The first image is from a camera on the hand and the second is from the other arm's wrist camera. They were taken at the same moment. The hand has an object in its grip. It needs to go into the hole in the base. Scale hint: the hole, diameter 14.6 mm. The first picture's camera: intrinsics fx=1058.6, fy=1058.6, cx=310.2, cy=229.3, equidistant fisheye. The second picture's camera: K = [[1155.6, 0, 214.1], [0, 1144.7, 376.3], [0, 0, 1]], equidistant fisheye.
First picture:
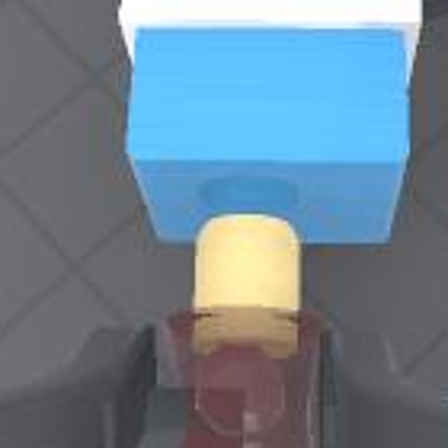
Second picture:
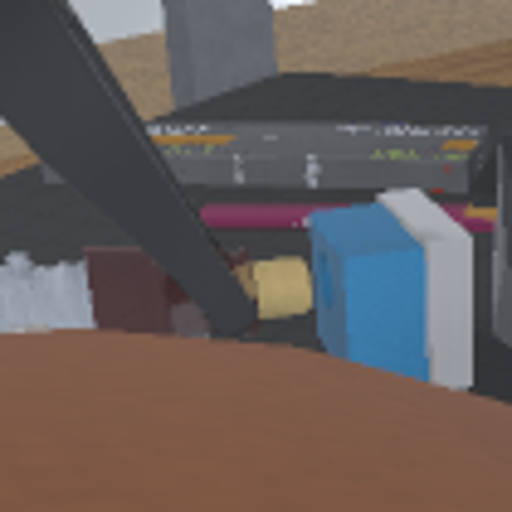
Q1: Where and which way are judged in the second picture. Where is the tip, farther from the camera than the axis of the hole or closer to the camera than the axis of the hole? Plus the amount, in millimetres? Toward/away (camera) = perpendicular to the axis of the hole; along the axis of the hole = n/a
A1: 0 mm
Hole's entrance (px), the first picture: (249, 195)
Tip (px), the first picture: (248, 229)
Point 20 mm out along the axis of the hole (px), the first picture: (245, 339)
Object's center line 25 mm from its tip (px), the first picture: (243, 414)
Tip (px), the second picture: (305, 284)
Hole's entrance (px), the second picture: (325, 281)
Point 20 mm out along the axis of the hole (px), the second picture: (243, 292)
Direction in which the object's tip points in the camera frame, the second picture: [0.98, -0.15, 0.09]
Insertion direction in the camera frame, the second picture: [0.98, -0.15, 0.09]
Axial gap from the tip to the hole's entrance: 5 mm
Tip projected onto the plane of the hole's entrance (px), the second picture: (325, 281)
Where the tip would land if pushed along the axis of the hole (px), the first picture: (249, 195)
